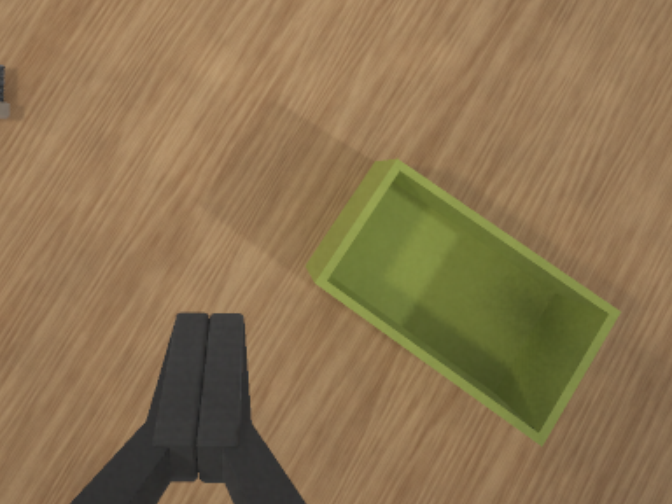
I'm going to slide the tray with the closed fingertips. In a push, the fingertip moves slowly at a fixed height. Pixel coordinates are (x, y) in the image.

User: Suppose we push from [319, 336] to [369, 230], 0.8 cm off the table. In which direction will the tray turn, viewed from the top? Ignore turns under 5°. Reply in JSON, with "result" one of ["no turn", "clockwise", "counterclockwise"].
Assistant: {"result": "clockwise"}
